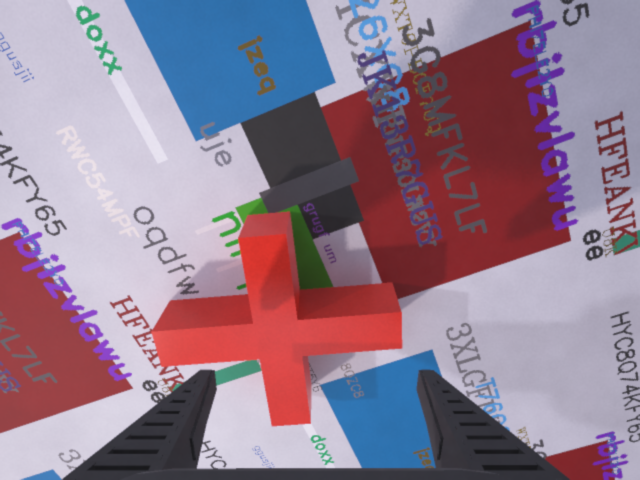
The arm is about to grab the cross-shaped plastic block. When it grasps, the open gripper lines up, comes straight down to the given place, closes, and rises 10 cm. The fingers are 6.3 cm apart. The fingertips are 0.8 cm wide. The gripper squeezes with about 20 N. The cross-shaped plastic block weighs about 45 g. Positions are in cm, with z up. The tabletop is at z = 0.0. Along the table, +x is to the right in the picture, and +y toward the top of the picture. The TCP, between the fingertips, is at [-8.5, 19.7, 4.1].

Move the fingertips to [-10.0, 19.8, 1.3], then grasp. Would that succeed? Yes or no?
No

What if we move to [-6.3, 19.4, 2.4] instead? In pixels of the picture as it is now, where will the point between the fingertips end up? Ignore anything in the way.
[380, 353]

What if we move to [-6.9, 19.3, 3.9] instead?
[365, 386]
